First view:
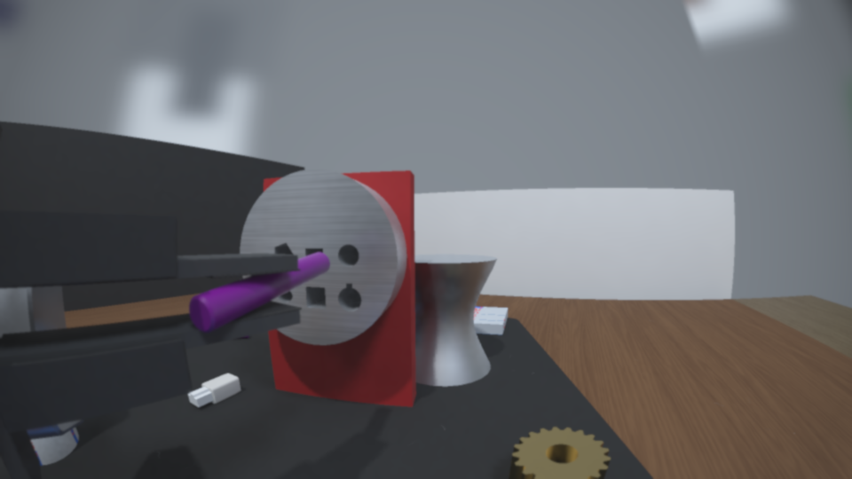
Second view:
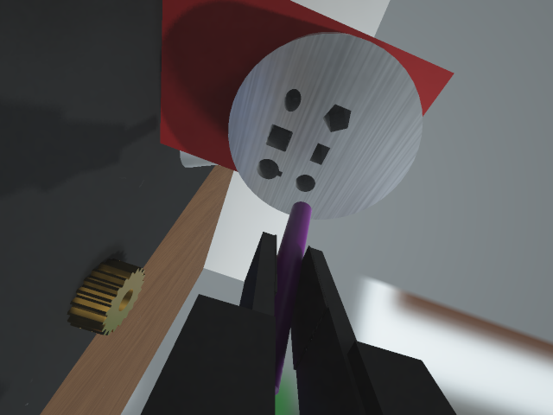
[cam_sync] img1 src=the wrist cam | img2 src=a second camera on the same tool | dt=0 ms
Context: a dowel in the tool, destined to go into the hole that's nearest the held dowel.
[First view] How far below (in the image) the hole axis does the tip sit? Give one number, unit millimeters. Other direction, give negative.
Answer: 0.6

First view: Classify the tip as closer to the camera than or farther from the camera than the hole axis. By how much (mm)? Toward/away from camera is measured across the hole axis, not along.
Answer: 3.5 mm farther

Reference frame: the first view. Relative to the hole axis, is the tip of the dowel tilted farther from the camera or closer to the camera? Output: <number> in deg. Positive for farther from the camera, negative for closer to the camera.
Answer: -2.5

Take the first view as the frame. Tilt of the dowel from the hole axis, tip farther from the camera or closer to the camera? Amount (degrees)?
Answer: 2.5° closer

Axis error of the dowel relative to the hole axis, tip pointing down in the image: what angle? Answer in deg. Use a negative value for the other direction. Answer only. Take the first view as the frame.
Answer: -4.5

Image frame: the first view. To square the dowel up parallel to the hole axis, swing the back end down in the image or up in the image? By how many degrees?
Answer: 4.5° up
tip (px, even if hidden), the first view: [320, 262]
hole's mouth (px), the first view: [348, 255]
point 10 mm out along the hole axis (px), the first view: [342, 256]
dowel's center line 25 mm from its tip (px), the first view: [295, 273]
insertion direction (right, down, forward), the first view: [0.10, -0.02, 0.99]
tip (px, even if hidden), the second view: [301, 209]
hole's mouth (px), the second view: [305, 183]
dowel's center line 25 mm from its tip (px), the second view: [294, 241]
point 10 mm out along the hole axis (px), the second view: [304, 192]
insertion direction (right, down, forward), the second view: [0.15, -0.60, 0.78]
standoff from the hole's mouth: 31.4 mm
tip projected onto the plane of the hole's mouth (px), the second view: [305, 178]
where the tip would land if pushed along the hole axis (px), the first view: [343, 257]

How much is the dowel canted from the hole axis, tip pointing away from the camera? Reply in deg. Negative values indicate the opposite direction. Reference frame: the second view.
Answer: 2.9

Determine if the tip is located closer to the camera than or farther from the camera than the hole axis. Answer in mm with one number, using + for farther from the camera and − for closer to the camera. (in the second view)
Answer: -3.5

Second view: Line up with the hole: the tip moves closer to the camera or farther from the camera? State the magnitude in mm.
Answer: 3.5 mm farther
